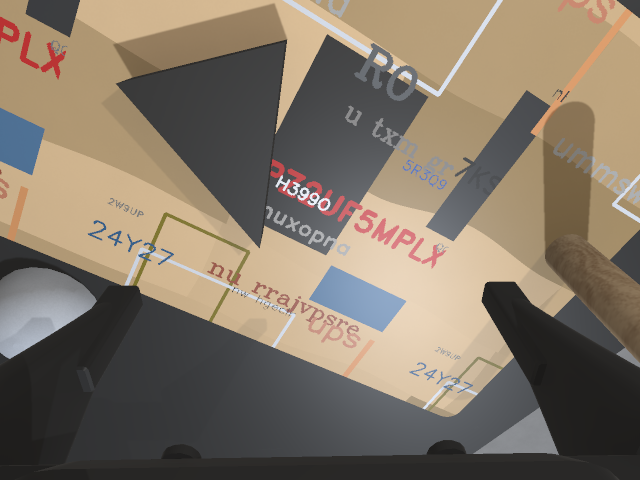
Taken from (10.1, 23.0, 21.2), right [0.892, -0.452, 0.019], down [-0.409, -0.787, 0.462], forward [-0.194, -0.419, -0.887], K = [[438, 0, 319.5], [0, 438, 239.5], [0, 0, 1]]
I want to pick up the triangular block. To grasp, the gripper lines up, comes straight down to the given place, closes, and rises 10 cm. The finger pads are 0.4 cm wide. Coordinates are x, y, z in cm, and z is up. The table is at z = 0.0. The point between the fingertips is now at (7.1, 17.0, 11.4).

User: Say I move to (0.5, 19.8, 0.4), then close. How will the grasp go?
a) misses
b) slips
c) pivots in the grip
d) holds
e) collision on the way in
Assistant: e

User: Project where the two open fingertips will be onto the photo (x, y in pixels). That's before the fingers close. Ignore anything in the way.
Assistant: (74, 175) and (260, 174)

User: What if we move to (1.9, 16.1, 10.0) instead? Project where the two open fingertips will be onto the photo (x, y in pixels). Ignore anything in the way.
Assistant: (45, 350) and (324, 346)

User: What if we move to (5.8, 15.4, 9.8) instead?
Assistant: (160, 317) and (443, 314)

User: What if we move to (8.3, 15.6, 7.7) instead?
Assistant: (232, 250) and (491, 248)

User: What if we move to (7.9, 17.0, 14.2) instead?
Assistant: (131, 353) and (568, 348)

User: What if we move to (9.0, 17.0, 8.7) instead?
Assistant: (222, 220) and (512, 218)

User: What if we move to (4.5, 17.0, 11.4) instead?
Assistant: (65, 331) and (393, 327)

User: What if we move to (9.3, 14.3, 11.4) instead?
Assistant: (265, 335) and (585, 331)
